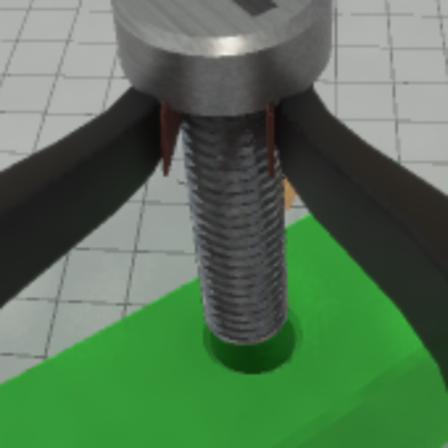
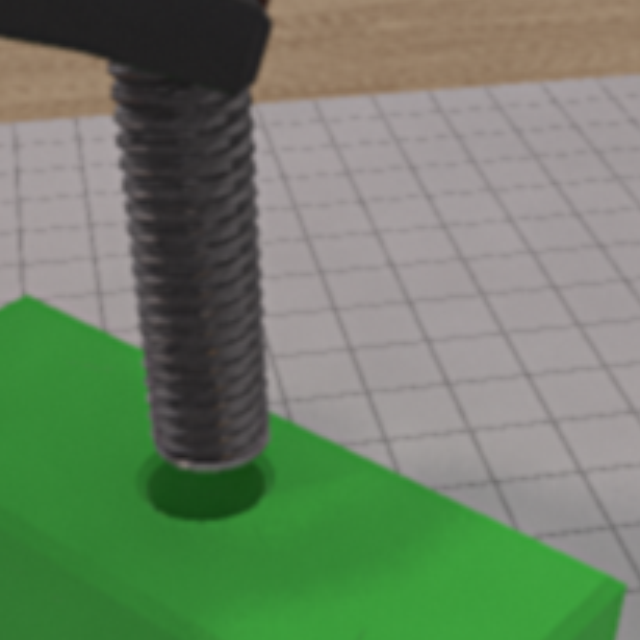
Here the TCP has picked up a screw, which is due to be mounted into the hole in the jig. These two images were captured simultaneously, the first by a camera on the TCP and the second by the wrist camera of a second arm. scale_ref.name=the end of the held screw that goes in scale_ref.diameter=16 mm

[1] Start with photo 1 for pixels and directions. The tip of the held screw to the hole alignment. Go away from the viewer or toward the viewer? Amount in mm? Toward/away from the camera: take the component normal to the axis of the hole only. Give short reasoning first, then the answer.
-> Photo 1: tip at [245, 313], hole at [252, 334]
Photo 2: tip at [211, 440], hole at [205, 478]
Let g be the gap along the axis, d the offset away from photo 1's camera, and s the offset to the right in photo 1
s ≈ -1.1 mm
In photo 1 it looks 4.1 mm out along the axis: 0.58 g + 0.81 d = 4.1
In photo 2 it looks 4.8 mm out along the axis: 0.81 g + 0.1 d - 0.58 s = 4.8
Solving: g = 5.0 mm, d = 1.5 mm
Final answer: 1.5 mm toward
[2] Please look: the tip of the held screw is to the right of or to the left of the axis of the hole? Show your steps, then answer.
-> Tip at [245, 313], hole at [252, 334]
Gap along the axis ≈ 5.0 mm
Pushed straight in, it lands at [246, 328]
Its miss has a component of 5.7 px to the left
Scale that way ≈ 5.32 px/mm
Offset = 5.7 / 5.32 = 1.1 mm
Final answer: left
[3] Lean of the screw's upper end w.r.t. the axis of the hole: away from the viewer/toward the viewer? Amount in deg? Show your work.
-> Tip at [245, 313]
50 mm back along its center line: [230, 114]
If it were straight, that would be at [235, 112]
The difference has a component of 1.8 px toward the viewer
At about 4.42 px/mm, that's 1.8 / 4.42 = 0.4 mm
Its upper end leans asin(0.4 / 50) = 0° that way
Final answer: 0°
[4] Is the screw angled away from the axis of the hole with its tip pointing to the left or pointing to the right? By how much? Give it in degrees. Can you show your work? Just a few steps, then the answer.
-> Tip at [245, 313]
50 mm back along its center line: [230, 114]
If it were straight, that would be at [235, 112]
The difference has a component of 5.4 px to the left
At about 6.64 px/mm, that's 5.4 / 6.64 = 0.8 mm
Its upper end leans asin(0.8 / 50) = 1° that way, so its tip points to the right
Final answer: 1° right
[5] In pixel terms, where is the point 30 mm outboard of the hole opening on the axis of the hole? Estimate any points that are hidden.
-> [247, 229]
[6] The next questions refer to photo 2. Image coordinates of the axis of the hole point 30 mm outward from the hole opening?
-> [189, 273]
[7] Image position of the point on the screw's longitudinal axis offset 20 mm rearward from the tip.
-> [200, 303]
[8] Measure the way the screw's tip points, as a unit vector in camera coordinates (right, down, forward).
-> [0.01, 0.73, 0.68]
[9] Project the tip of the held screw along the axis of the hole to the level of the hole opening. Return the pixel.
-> [214, 471]
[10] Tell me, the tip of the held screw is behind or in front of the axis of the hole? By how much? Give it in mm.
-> 1.3 mm behind
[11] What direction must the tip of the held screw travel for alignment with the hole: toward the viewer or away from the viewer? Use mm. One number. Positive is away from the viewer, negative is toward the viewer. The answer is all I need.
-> -1.3
